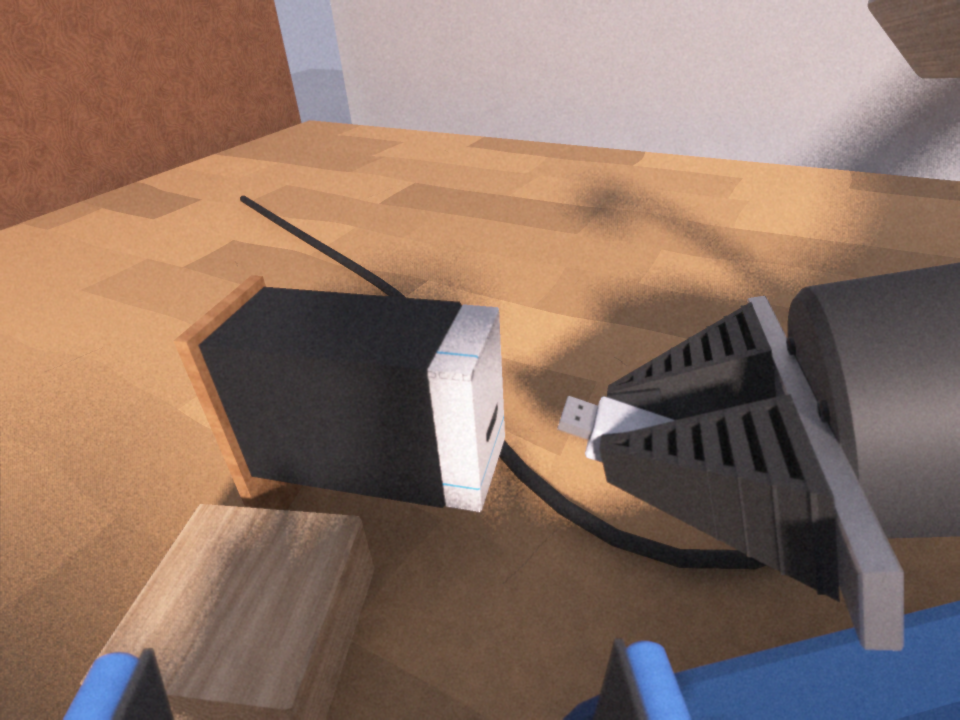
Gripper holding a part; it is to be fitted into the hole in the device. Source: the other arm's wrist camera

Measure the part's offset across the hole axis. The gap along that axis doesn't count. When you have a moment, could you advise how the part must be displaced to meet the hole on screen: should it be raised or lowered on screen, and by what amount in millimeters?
Lowered, 5.1 mm
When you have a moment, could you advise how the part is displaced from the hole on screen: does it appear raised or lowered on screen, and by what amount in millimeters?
Raised, 5.1 mm
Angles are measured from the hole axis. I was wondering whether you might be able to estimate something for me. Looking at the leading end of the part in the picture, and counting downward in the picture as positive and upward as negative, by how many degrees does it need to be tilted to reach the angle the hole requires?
+12°
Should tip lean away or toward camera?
away
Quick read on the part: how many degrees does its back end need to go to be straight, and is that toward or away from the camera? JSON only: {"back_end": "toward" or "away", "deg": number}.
{"back_end": "toward", "deg": 6}
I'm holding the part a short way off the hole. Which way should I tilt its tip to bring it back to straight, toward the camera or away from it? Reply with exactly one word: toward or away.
away
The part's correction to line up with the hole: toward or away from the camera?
Away
